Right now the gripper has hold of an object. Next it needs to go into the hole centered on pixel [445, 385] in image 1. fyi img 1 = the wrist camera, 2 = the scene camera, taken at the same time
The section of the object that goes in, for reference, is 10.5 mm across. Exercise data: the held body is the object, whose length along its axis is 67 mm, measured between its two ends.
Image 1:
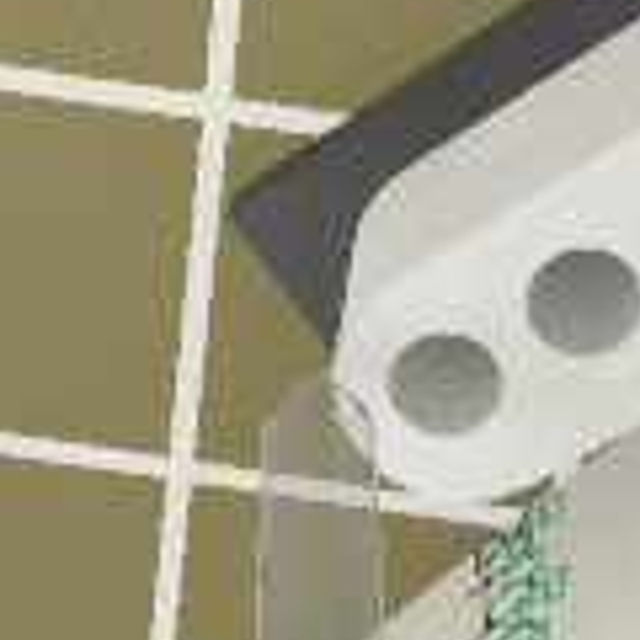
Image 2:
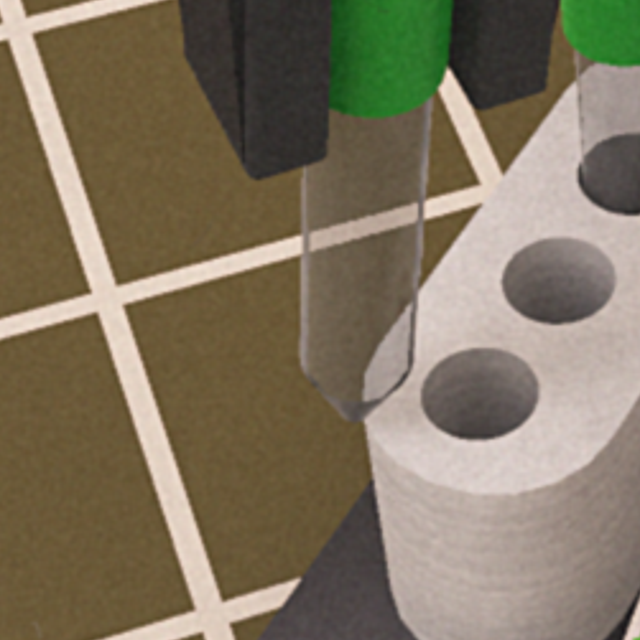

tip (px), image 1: (319, 380)
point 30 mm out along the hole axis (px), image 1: (436, 541)
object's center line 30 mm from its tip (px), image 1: (319, 572)
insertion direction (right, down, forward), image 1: [0.08, -0.46, 0.88]
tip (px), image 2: (354, 410)
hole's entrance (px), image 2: (480, 393)
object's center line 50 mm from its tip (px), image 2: (369, 75)
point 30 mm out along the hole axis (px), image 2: (458, 189)
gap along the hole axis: 3.0 mm
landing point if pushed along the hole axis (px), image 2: (357, 429)
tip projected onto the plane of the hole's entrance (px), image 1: (322, 367)

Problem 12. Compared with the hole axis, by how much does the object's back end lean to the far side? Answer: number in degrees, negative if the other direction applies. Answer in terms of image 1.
6

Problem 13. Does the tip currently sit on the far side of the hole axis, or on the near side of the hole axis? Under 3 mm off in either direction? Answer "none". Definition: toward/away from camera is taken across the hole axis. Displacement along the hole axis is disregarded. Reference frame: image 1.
none

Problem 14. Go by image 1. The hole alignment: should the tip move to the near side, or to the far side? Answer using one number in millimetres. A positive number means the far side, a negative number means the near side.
0.4

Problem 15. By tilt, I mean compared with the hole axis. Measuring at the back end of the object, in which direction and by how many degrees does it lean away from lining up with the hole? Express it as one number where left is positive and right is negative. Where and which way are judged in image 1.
-5°

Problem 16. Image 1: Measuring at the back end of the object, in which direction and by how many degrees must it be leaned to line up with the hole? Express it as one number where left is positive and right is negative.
+5°
